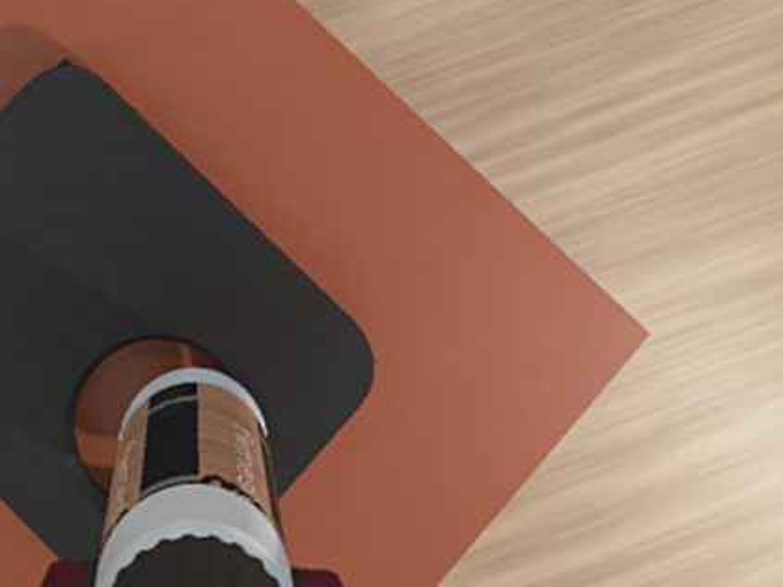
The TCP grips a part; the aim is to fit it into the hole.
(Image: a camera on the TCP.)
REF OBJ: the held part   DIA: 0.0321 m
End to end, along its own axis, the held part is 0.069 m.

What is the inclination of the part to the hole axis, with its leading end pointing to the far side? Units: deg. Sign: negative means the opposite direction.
1
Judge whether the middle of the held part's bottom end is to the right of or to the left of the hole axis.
Right
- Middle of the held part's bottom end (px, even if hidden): (193, 441)
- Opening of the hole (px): (156, 431)
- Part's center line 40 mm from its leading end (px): (193, 565)
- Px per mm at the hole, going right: 4.5
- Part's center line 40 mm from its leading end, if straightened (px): (193, 569)
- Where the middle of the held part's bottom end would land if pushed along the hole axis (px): (193, 434)
